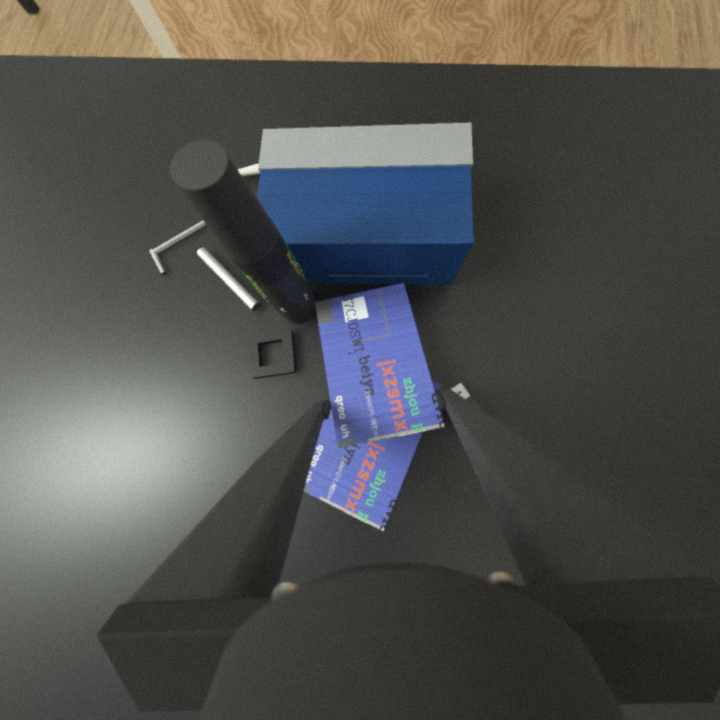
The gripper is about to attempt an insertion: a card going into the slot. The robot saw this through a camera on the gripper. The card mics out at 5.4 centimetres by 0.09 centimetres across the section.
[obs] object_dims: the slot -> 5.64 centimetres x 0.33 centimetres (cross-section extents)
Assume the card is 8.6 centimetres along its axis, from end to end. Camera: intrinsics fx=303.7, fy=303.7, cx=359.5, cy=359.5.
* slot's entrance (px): (377, 274)
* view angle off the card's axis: 57°

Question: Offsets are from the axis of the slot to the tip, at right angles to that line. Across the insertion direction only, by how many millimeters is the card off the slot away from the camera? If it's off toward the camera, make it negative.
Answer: +7.5 mm

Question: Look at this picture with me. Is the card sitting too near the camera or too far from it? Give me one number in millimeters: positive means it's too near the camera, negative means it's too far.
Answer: -7.5 mm
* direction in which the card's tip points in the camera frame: [-0.18, -0.92, 0.35]
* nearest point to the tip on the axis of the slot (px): (376, 287)
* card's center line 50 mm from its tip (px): (376, 370)

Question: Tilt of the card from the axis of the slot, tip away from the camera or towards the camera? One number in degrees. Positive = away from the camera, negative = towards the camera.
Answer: 9
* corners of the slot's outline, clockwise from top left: (328, 272), (426, 273), (426, 276), (329, 275)
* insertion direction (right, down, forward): [0.04, -0.98, 0.20]

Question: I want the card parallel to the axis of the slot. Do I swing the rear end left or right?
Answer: left
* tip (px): (359, 292)
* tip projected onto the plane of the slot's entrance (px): (359, 279)
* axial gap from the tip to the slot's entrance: 8.3 mm
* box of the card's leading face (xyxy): [317, 283, 401, 302]
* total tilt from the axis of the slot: 16°
